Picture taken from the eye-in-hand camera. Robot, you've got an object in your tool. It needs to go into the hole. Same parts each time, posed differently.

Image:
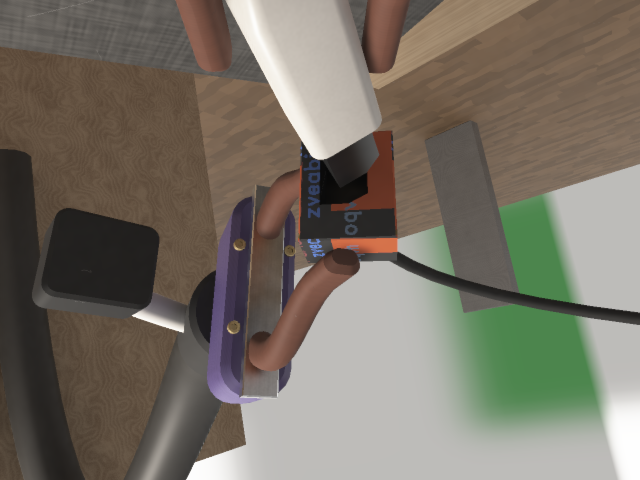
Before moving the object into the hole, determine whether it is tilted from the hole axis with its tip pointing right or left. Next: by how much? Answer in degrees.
Right, 8 deg

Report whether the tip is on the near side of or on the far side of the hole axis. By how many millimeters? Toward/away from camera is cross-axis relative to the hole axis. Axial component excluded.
Far side, 1 mm

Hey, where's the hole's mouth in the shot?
[343, 173]

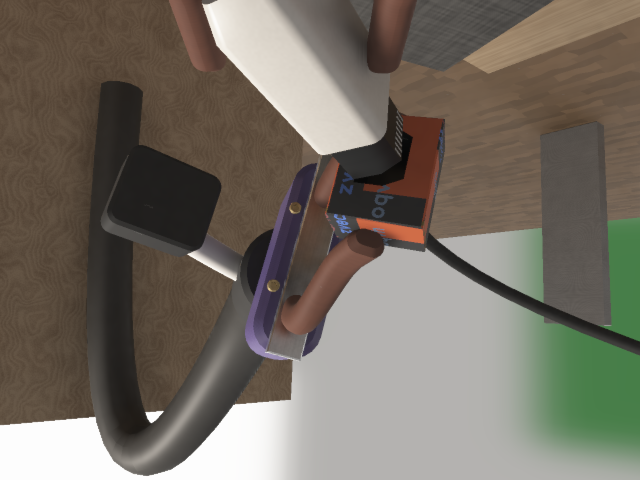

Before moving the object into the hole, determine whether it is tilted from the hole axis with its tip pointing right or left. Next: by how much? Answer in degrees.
Right, 16 deg

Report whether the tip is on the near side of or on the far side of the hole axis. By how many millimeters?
Near side, 2 mm

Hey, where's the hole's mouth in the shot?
[384, 155]

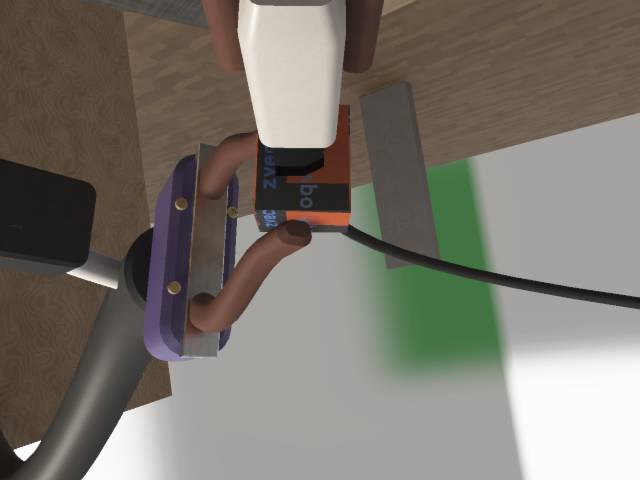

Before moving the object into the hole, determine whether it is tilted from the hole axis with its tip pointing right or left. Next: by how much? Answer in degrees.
0 deg

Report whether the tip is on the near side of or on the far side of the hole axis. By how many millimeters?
0 mm

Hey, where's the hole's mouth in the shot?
[300, 145]

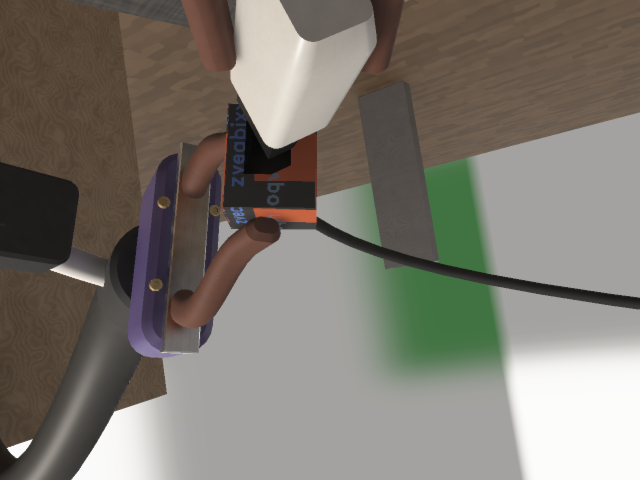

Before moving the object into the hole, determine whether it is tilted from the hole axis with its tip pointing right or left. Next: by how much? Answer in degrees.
Left, 10 deg

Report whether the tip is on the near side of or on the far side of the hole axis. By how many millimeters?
Far side, 2 mm

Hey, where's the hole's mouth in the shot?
[268, 144]

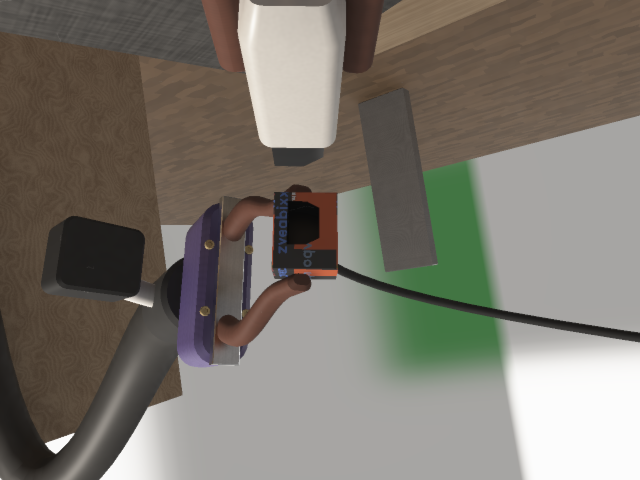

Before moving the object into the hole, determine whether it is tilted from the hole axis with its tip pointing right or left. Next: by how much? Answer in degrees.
0 deg

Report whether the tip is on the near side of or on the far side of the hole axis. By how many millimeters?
0 mm

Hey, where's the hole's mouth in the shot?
[303, 222]

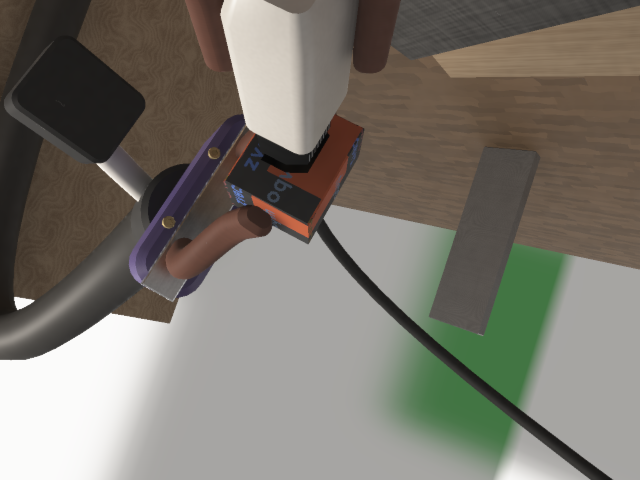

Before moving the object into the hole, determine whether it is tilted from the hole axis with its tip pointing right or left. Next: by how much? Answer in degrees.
0 deg

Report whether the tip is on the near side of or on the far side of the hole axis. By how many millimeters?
0 mm

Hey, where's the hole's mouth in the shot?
[298, 143]
